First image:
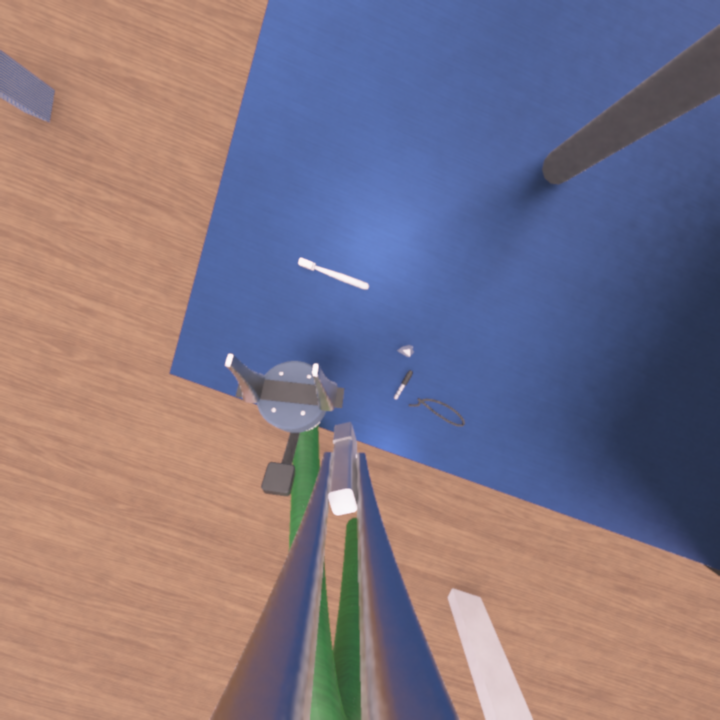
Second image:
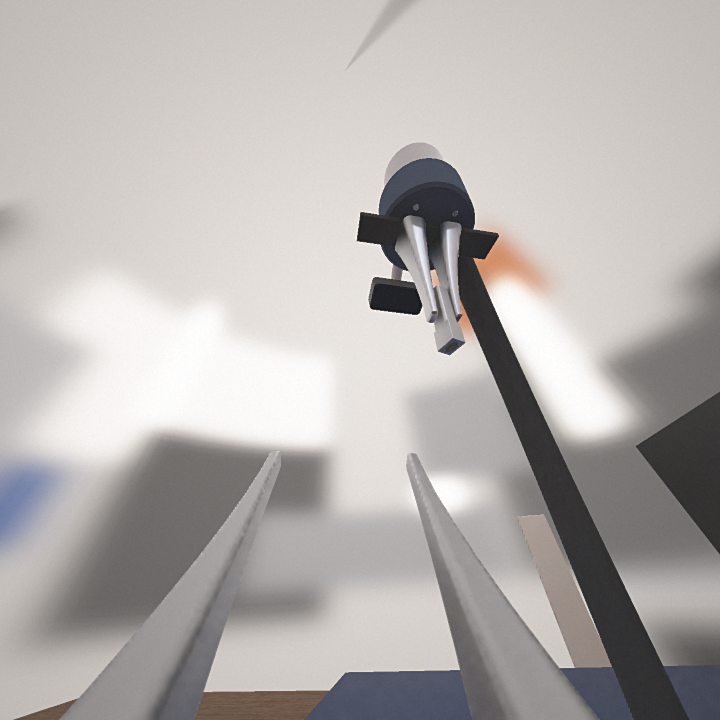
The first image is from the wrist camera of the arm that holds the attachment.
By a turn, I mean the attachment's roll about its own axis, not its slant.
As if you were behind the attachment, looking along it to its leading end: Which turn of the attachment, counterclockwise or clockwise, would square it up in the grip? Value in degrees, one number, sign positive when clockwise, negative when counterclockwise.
16

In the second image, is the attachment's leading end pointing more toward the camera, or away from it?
Toward
